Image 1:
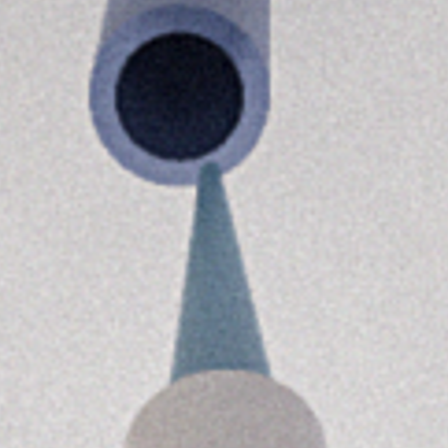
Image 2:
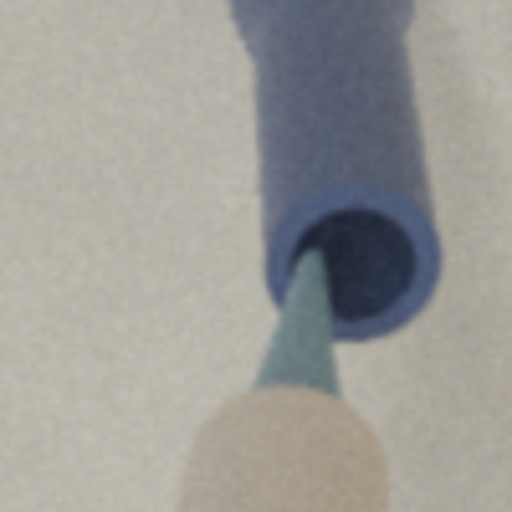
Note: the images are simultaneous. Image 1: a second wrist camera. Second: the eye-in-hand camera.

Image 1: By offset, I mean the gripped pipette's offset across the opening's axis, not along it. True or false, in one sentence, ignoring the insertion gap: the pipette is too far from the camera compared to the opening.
True, it is too far from the camera.

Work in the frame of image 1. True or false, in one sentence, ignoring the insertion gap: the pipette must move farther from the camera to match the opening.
False, it must not move farther from the camera.

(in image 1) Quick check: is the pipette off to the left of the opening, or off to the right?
It's off to the right.

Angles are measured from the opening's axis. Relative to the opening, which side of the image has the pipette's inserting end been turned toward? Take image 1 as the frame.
Left

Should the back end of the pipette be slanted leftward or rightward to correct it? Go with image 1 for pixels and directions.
It should be slanted leftward.

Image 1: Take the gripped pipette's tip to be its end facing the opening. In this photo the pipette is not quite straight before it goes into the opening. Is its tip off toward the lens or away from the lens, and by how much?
Toward the lens, 9°

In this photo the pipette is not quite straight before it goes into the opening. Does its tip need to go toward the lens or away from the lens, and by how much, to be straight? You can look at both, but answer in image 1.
Away from the lens, 9°
